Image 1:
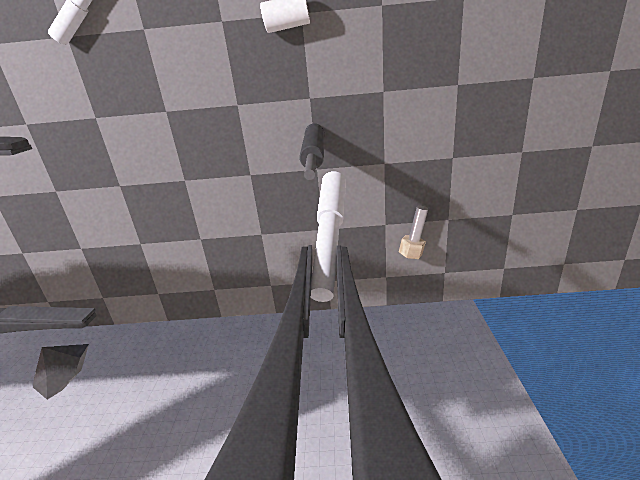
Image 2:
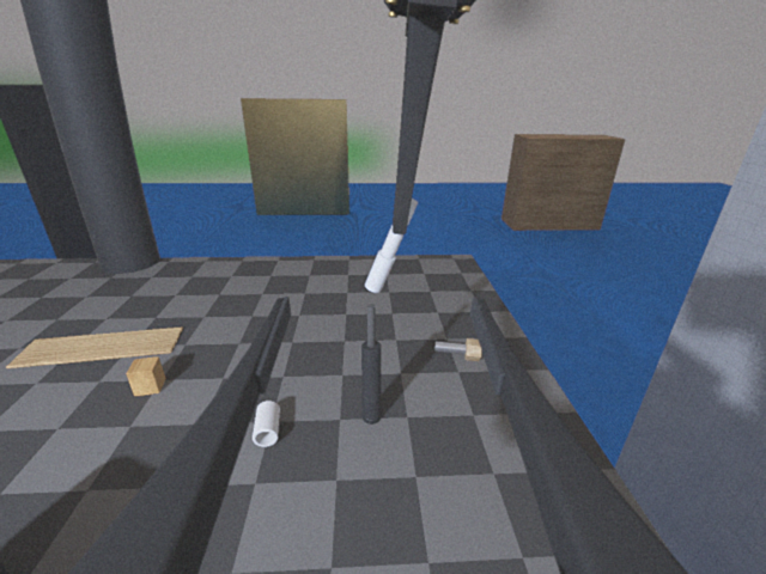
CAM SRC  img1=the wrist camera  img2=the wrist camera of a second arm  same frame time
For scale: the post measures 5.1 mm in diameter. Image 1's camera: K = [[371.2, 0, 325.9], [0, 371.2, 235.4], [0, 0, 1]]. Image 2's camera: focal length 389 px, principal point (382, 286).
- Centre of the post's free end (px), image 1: (309, 174)
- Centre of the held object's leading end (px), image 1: (334, 180)
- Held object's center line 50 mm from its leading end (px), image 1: (324, 270)
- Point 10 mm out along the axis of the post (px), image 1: (308, 181)
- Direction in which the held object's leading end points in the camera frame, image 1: [0.09, -0.73, 0.68]
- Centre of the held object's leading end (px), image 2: (373, 287)
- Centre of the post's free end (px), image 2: (371, 306)
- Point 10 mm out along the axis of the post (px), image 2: (371, 291)
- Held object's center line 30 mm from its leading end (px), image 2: (390, 247)
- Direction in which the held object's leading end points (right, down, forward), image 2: [-0.35, 0.78, 0.51]
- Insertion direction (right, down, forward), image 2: [-0.01, 0.89, 0.46]
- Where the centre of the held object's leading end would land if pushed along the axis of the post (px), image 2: (373, 297)
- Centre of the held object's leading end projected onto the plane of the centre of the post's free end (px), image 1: (333, 175)

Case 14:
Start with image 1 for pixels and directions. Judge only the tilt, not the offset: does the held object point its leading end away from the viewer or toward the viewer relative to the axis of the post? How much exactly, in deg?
Toward, 20°

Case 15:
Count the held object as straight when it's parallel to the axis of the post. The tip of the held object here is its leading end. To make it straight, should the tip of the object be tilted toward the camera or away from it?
The tip should be tilted 20° away from the camera.

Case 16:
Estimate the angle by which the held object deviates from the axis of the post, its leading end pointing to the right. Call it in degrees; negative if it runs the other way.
4

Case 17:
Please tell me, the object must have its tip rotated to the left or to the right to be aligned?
To the left.

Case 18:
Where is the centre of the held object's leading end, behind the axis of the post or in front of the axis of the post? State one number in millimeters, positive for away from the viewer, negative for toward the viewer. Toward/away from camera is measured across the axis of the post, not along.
0.2

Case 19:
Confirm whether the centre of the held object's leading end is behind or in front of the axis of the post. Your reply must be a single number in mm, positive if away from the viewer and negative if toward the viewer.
0.2

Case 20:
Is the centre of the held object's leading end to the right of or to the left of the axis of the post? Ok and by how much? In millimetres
Right, 11.3 mm

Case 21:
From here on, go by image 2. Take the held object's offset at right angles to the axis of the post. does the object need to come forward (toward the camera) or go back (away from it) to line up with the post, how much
forward, 11.2 mm
